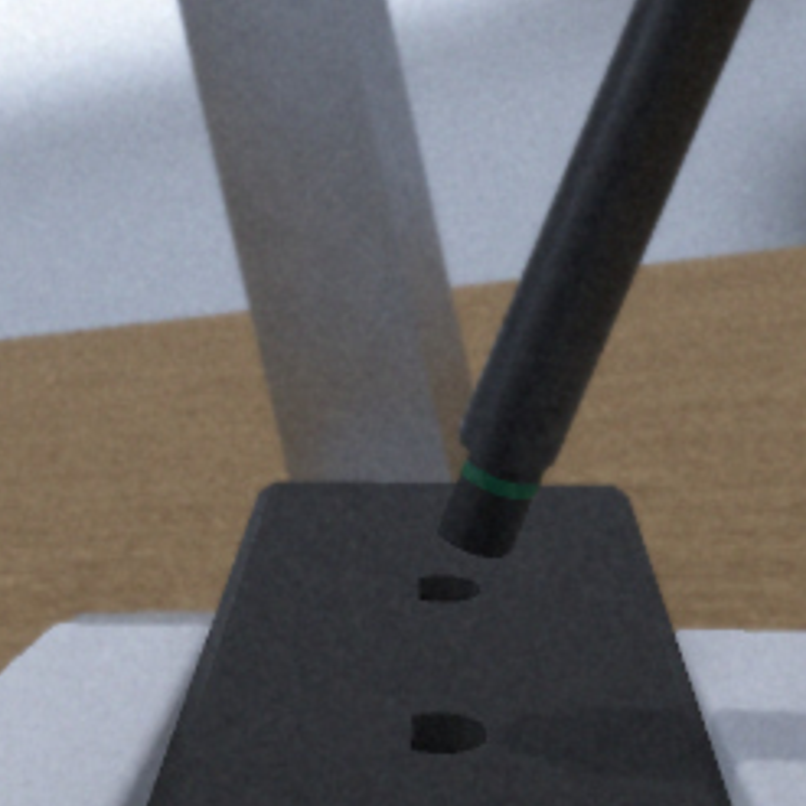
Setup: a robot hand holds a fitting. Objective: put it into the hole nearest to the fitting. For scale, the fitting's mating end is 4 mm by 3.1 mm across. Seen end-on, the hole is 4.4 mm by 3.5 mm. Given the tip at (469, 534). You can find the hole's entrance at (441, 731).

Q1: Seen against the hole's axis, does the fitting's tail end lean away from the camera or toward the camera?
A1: Toward
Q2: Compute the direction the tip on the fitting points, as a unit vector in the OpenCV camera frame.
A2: [-0.36, 0.91, 0.21]
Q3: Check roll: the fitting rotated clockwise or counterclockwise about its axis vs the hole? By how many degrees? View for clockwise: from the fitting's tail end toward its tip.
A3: Clockwise, 19 degrees
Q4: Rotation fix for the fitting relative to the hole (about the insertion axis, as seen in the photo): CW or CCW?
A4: CCW
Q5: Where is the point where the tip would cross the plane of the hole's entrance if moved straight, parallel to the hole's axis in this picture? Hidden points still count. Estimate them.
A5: (467, 736)
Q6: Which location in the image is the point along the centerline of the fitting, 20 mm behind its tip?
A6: (640, 127)
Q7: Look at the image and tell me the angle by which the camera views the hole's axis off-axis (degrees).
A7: 65 degrees
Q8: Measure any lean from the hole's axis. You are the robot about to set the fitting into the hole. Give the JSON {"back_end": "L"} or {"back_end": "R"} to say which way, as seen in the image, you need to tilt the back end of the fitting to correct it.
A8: {"back_end": "L"}
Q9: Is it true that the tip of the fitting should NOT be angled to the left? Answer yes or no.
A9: yes
